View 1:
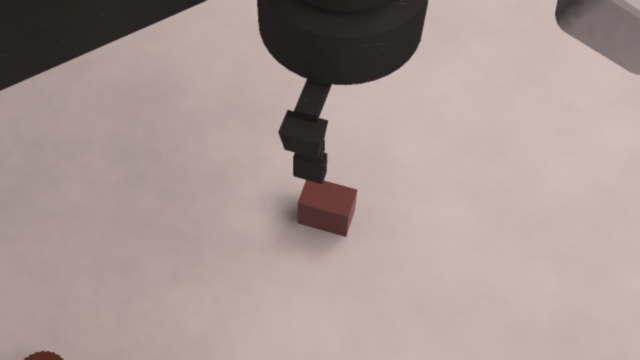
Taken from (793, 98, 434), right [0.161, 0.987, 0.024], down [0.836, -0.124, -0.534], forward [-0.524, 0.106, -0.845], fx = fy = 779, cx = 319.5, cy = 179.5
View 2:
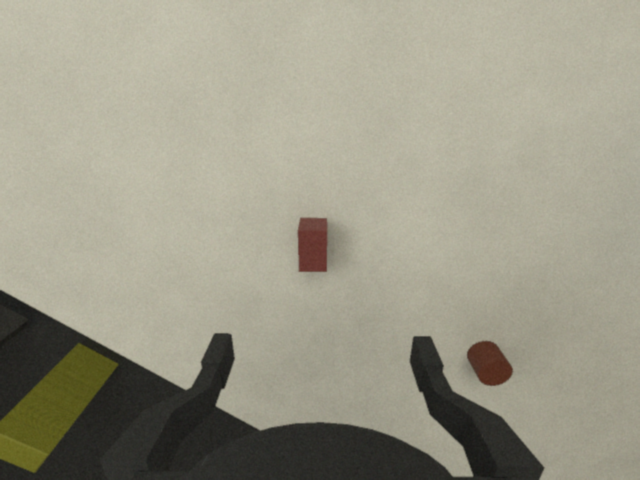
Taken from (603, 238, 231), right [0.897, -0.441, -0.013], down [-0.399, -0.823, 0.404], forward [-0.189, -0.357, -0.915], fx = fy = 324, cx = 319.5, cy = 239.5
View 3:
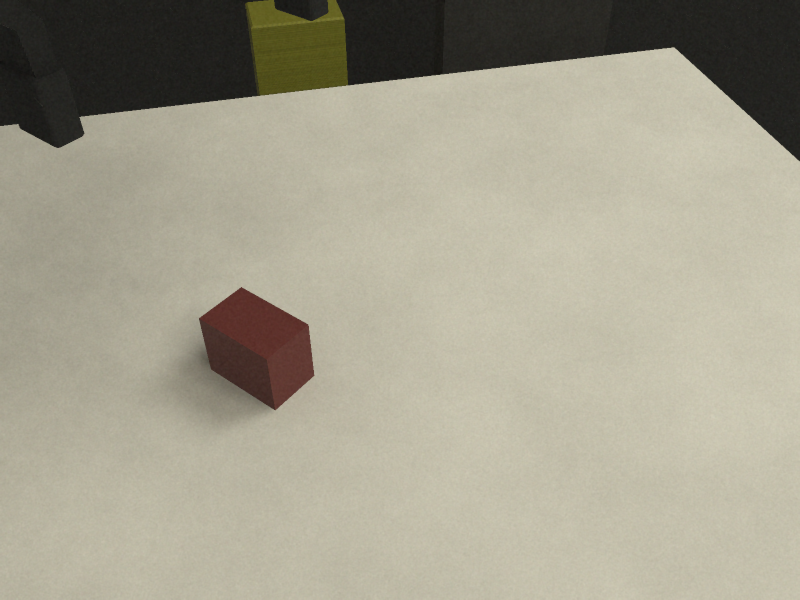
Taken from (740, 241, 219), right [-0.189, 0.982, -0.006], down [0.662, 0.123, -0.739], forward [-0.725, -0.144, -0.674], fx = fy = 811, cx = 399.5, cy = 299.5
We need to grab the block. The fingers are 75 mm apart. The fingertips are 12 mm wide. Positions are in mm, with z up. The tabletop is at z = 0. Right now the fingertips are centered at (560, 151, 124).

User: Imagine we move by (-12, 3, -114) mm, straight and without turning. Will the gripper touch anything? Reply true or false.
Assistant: false

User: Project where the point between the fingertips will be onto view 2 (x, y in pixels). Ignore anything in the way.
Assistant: (307, 242)

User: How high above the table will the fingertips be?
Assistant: 10 mm

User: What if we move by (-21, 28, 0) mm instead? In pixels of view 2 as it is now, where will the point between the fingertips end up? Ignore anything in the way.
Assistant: (245, 315)

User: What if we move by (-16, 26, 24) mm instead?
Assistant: (245, 358)
